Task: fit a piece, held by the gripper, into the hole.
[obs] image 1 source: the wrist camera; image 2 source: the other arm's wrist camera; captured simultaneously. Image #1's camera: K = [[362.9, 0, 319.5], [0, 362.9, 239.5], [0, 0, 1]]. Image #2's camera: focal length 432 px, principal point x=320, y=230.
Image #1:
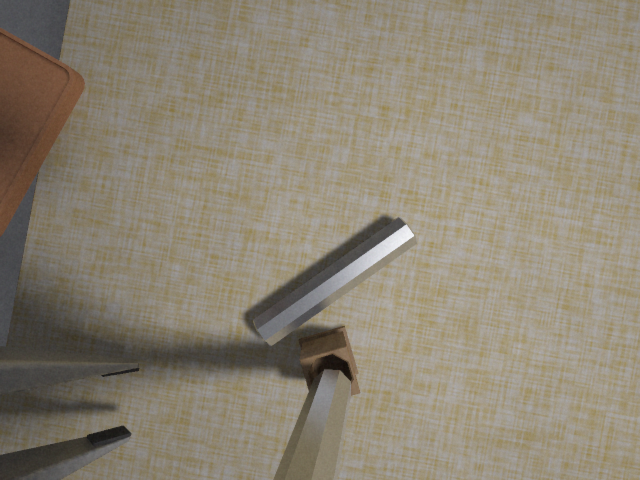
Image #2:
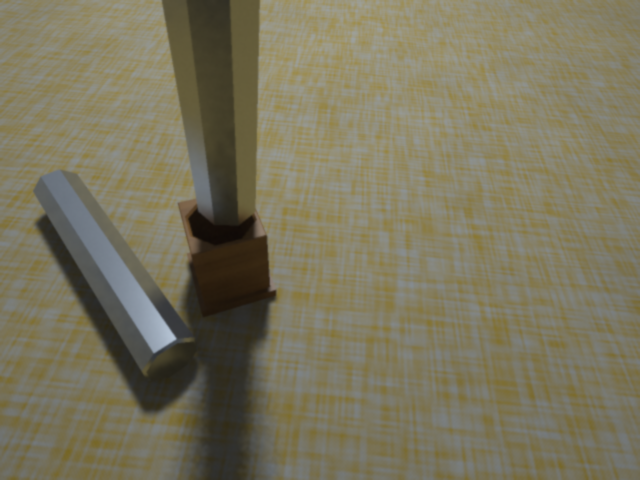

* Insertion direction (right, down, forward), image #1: [0.00, 0.00, 1.00]
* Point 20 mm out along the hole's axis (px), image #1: x=331, y=392
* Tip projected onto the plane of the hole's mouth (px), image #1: x=332, y=382
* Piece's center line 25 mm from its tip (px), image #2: x=224, y=156
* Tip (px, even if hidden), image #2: x=227, y=203
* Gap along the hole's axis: 6.4 mm
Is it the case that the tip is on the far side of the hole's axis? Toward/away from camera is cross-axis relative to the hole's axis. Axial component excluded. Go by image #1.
Yes
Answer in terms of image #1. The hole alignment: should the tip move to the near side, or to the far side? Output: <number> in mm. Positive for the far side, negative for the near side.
-3.1
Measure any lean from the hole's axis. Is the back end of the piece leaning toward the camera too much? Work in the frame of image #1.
No
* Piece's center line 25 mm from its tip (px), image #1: x=325, y=412
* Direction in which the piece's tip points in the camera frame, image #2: [-0.14, 0.53, 0.84]
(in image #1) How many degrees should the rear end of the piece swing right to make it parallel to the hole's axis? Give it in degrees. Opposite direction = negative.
10
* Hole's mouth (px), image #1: x=330, y=376
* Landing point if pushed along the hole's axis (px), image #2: x=229, y=215
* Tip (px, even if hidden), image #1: x=332, y=386
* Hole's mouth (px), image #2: x=221, y=218
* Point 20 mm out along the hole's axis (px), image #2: x=213, y=177
